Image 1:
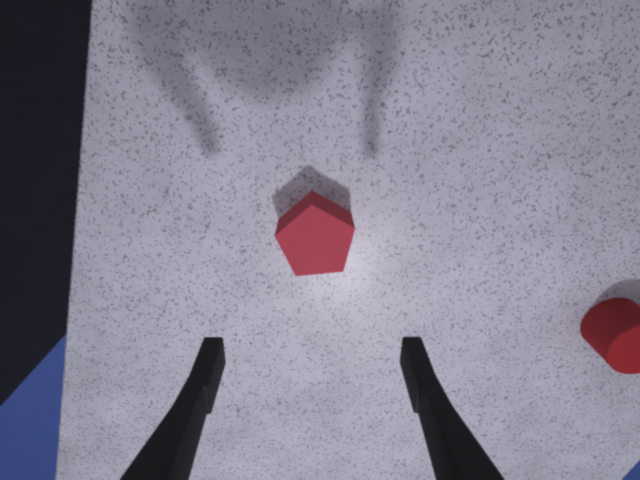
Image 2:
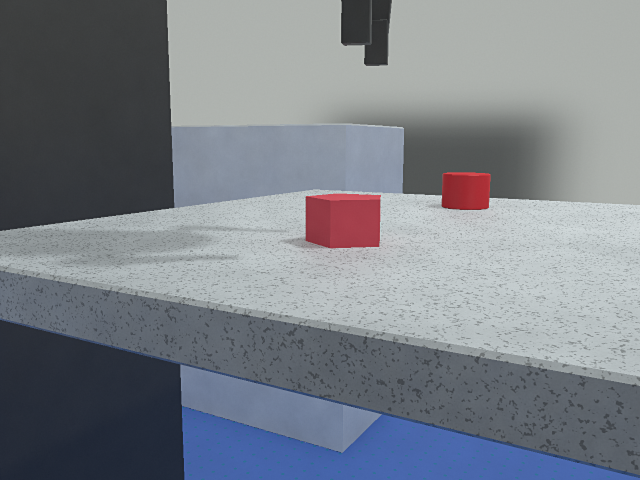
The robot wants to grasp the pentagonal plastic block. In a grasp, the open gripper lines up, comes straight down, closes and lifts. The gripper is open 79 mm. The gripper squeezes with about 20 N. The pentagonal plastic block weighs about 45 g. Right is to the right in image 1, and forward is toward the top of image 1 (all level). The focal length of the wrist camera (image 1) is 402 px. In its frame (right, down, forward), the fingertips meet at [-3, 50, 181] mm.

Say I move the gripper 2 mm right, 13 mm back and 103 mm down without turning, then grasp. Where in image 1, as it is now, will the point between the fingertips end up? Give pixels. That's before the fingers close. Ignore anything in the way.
[316, 267]

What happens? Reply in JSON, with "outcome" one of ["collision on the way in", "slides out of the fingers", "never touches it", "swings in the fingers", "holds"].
{"outcome": "holds"}
